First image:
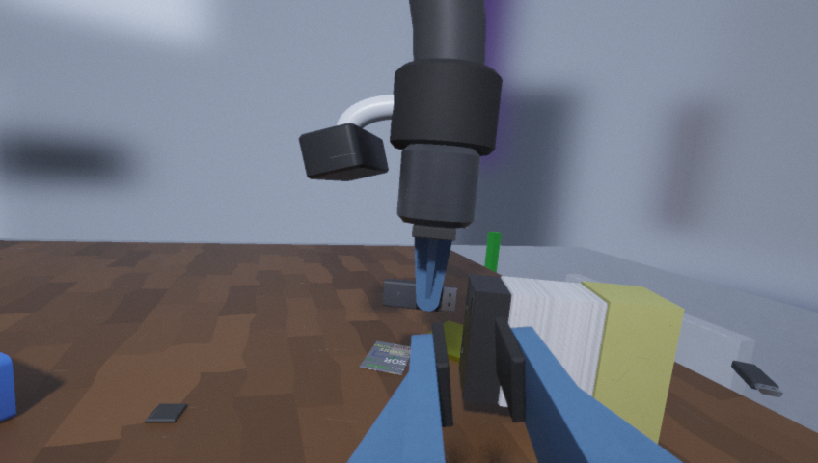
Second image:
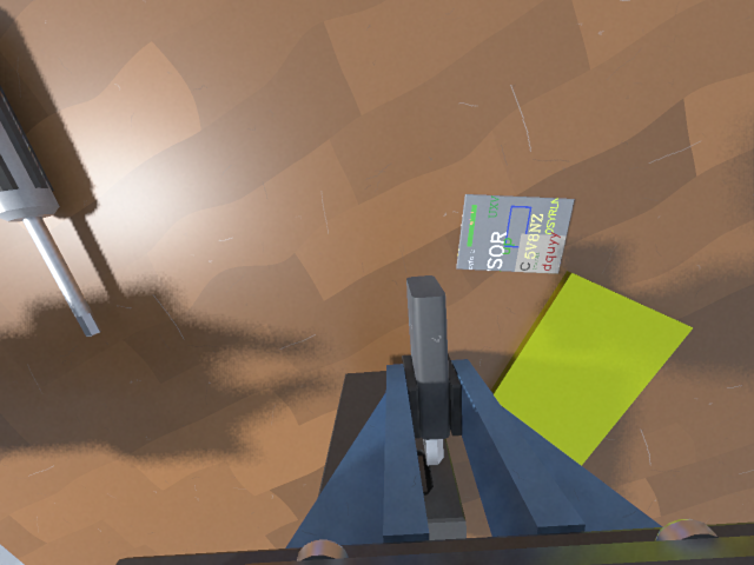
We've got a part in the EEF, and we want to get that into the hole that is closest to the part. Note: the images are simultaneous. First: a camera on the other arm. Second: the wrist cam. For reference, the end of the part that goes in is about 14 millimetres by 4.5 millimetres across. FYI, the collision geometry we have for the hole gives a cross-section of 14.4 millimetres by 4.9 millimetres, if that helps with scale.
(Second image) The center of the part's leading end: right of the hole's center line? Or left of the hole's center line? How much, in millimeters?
3 mm right
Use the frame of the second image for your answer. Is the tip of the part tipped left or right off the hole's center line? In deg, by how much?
1° left
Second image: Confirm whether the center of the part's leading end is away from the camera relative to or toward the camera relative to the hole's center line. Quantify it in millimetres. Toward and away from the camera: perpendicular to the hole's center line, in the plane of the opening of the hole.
2 mm away
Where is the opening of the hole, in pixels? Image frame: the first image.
[467, 298]
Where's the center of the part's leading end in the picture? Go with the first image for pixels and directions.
[456, 299]
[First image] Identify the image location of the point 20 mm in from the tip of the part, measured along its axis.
[424, 296]
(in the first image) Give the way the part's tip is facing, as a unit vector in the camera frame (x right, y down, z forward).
[0.99, 0.09, -0.06]
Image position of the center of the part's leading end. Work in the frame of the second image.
[431, 443]
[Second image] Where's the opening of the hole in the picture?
[422, 470]
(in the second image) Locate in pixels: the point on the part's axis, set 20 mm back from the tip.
[428, 381]
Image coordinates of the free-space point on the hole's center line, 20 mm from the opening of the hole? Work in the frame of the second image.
[417, 409]
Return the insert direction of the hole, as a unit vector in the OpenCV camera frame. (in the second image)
[0.10, 0.95, 0.28]
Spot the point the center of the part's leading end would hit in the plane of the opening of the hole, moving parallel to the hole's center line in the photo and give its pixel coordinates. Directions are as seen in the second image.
[433, 463]
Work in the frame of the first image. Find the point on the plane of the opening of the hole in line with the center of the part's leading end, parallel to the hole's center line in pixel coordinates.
[466, 300]
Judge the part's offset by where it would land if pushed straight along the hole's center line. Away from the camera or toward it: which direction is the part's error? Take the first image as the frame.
Away from the camera.
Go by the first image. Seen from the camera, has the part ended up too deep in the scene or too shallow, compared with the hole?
Too deep
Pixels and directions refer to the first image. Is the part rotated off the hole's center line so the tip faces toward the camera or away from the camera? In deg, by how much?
1° toward
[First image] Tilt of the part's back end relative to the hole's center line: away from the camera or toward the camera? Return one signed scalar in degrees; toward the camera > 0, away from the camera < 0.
-1
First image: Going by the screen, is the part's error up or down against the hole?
The error is down on the screen.
